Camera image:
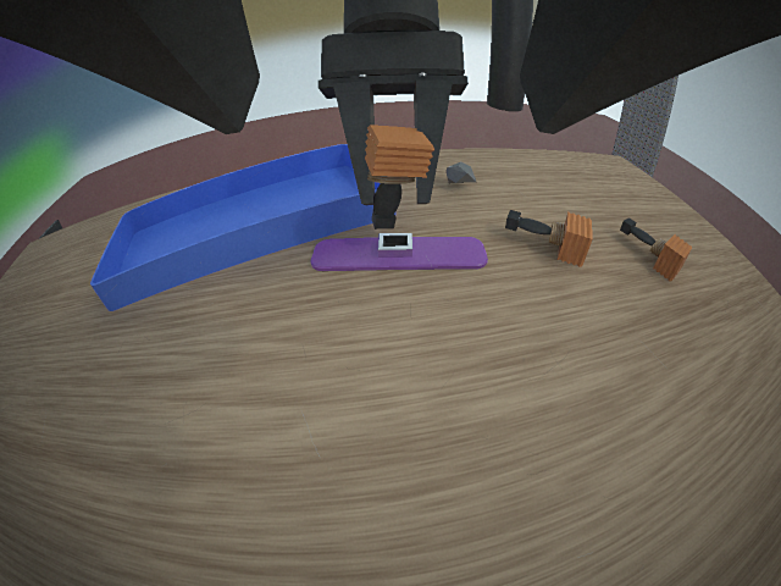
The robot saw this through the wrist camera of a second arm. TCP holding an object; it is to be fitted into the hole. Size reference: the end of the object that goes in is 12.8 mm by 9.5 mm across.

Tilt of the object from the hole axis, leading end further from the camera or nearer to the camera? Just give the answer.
Further
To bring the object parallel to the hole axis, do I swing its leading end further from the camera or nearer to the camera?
Nearer
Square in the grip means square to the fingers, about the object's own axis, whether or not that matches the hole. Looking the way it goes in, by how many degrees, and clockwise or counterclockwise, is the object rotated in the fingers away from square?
It's rotated 15.0° counterclockwise away from square.
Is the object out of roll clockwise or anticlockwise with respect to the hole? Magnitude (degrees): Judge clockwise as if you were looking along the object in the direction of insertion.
15.6° anticlockwise
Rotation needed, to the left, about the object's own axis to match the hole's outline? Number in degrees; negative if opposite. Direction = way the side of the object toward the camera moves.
+15.6
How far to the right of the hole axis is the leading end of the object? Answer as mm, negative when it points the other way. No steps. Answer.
-7.8
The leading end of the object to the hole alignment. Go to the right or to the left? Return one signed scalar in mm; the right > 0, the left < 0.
+7.8
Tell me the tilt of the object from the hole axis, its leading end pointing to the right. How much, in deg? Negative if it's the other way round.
-11.5
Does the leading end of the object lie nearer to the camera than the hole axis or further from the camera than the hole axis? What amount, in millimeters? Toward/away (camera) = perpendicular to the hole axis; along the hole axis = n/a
2.0 mm further
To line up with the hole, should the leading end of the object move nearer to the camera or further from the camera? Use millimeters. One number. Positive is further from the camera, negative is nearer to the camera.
-2.0
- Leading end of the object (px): (382, 224)
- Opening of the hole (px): (395, 240)
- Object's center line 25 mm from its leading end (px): (389, 191)
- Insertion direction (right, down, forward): [0.03, 0.72, 0.69]
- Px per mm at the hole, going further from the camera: 0.9
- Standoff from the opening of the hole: 11.6 mm
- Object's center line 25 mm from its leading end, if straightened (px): (380, 189)
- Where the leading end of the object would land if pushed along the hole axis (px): (383, 239)
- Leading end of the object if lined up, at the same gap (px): (394, 225)
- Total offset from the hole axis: 8.0 mm
